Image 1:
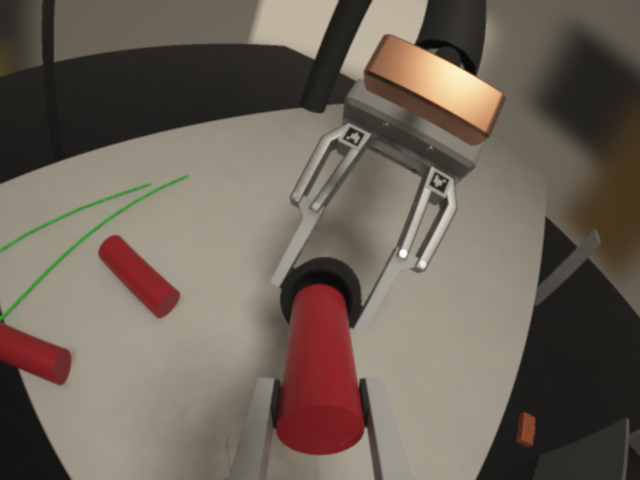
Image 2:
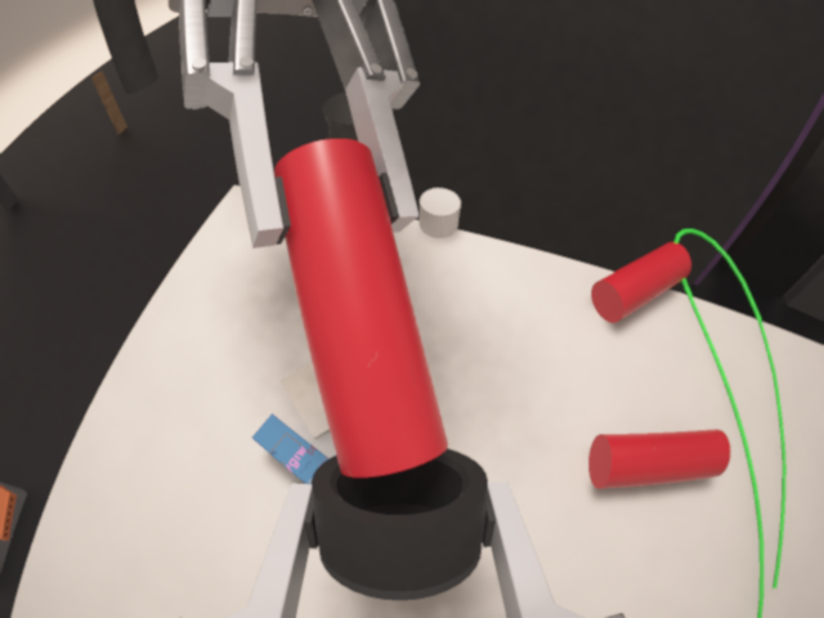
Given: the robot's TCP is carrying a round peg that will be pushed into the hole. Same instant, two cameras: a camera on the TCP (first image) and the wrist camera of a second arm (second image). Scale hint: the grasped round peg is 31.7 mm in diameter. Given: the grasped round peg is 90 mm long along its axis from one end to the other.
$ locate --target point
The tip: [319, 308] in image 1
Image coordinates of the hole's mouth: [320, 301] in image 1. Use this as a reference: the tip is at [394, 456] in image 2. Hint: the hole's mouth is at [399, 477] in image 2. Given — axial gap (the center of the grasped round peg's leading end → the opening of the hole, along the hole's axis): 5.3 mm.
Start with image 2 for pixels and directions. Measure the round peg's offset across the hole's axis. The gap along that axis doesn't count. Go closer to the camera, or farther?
Closer.

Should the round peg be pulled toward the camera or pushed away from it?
pulled

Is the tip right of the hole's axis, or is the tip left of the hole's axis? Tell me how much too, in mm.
Left, 1.4 mm

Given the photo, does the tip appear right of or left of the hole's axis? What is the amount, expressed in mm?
Left, 1.4 mm

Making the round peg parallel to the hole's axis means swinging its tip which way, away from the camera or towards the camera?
Away

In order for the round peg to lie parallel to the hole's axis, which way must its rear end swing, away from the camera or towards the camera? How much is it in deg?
Towards, 11°
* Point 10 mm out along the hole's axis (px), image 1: [318, 305]
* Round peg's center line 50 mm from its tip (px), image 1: [319, 363]
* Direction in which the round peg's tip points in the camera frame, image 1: [0.02, -0.30, 0.95]
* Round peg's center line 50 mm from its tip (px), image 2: [351, 288]
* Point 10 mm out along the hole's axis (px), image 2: [399, 446]
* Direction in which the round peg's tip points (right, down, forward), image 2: [0.25, 0.96, -0.11]
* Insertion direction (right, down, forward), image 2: [0.01, 1.00, 0.08]
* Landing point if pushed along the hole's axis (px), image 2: [394, 472]
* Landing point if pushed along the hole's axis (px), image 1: [320, 306]

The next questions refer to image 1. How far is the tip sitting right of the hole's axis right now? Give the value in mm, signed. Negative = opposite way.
-0.1
